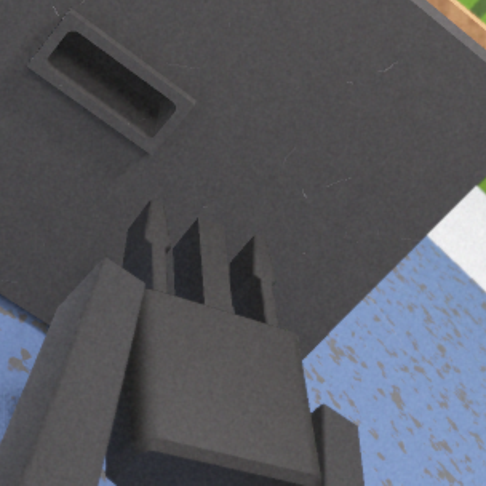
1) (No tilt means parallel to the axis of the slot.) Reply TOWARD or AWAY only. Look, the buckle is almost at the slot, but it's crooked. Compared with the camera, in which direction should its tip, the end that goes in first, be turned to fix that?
AWAY
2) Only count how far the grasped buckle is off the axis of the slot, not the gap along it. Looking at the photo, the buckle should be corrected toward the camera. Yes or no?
Yes
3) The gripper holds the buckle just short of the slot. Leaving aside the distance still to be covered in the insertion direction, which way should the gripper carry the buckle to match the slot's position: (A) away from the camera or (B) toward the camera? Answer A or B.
B
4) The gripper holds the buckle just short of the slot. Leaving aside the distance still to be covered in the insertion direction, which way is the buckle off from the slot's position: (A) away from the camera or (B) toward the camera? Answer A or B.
A
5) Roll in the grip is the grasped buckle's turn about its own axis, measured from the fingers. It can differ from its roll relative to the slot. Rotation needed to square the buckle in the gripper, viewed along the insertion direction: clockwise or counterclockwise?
Clockwise
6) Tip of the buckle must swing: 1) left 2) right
2
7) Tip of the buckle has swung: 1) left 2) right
1
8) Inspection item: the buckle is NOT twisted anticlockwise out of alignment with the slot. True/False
False
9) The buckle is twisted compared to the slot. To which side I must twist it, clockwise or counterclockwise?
Clockwise
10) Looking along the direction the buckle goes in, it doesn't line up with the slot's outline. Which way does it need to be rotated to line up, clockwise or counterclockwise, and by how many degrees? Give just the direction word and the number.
clockwise 8
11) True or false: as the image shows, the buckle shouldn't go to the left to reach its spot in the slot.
False
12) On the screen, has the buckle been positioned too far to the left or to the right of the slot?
It has been positioned too far to the right.
